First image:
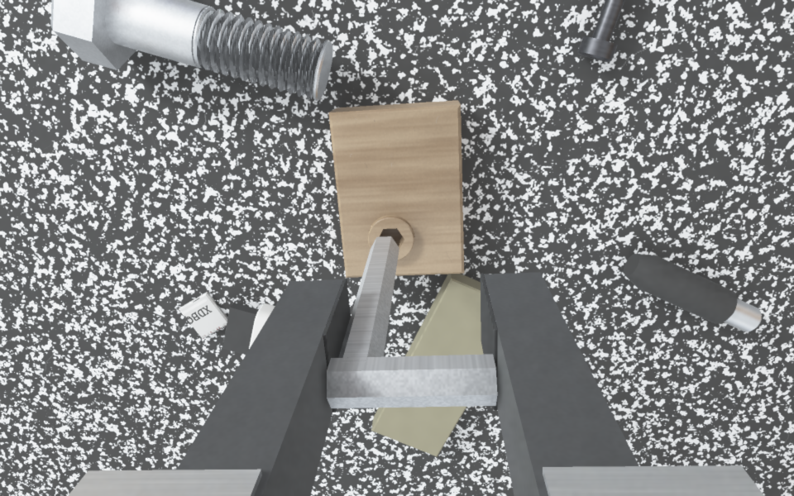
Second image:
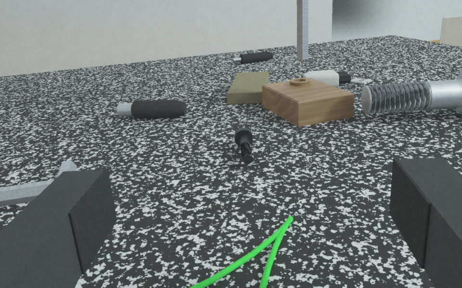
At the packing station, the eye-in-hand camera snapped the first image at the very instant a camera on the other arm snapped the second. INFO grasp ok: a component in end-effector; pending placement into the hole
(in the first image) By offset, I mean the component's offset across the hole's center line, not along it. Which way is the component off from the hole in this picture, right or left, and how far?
Left, 1.4 mm
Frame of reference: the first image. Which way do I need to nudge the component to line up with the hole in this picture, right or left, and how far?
Right, 1.4 mm
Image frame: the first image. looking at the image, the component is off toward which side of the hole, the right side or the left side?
the left side
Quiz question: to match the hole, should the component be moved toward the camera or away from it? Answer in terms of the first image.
Away from it
